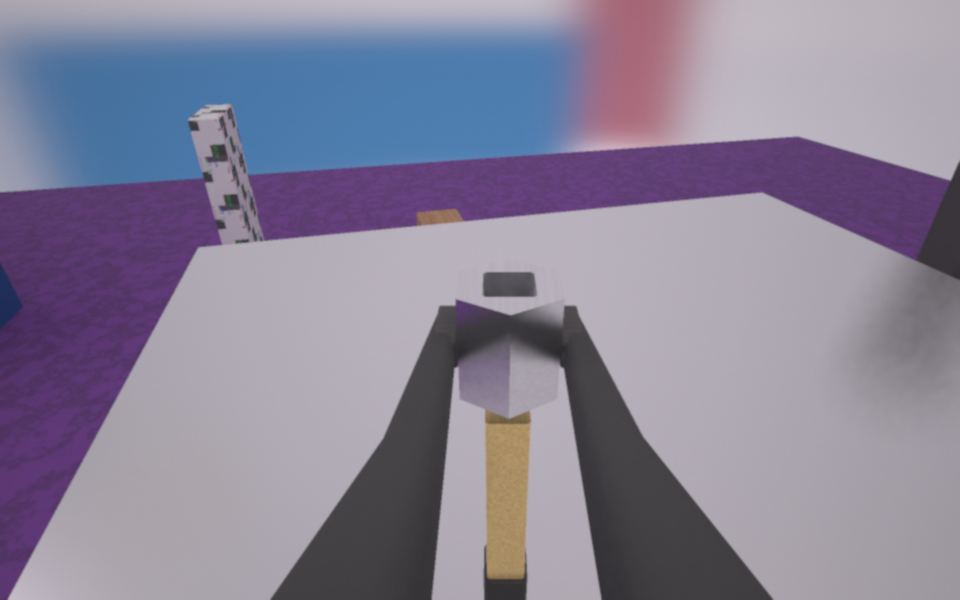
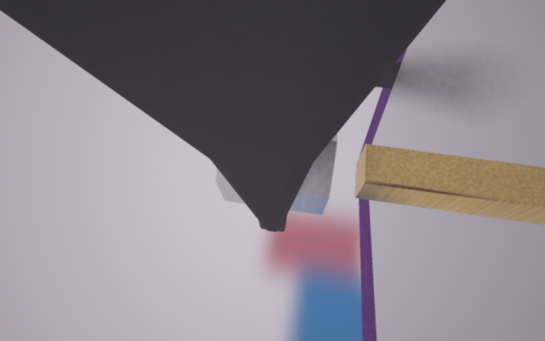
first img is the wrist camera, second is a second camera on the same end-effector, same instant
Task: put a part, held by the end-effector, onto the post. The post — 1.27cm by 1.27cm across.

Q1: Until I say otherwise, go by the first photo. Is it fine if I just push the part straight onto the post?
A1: Yes. It's lined up and straight, so push it straight on.
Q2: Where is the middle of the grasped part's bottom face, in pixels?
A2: (507, 382)
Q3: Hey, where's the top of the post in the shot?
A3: (507, 408)
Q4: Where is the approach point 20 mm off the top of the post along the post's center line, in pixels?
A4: (508, 350)
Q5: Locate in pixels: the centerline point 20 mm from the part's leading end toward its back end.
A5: (508, 320)
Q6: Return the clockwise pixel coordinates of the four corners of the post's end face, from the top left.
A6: (485, 393), (528, 393), (531, 423), (484, 423)
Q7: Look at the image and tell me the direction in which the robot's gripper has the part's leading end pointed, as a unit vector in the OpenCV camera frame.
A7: [0.00, 0.87, 0.50]
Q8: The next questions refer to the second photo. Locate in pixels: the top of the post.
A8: (360, 171)
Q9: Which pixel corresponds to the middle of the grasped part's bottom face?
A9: (329, 167)
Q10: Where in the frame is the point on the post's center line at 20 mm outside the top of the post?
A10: (294, 162)
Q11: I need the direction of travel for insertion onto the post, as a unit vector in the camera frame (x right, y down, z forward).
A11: [0.99, 0.14, -0.07]
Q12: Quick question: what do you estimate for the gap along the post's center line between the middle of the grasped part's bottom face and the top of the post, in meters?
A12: 0.0092 m
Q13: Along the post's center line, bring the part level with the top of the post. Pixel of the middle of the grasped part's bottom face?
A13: (360, 171)
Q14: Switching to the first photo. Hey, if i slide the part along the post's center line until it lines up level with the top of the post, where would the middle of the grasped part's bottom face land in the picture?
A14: (507, 408)
